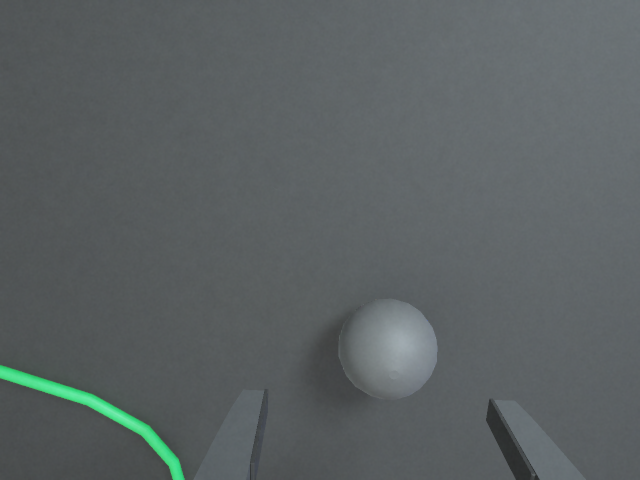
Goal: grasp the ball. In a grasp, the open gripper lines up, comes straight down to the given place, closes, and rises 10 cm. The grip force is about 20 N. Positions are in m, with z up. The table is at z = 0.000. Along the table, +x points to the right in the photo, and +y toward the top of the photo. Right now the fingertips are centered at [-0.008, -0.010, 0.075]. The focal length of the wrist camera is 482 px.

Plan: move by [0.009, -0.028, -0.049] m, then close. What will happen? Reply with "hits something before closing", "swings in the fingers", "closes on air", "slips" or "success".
slips

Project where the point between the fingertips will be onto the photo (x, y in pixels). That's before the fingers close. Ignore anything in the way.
[384, 389]

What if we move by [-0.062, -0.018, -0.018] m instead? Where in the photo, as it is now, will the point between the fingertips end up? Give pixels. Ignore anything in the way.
[187, 418]

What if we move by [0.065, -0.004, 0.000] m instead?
[599, 416]
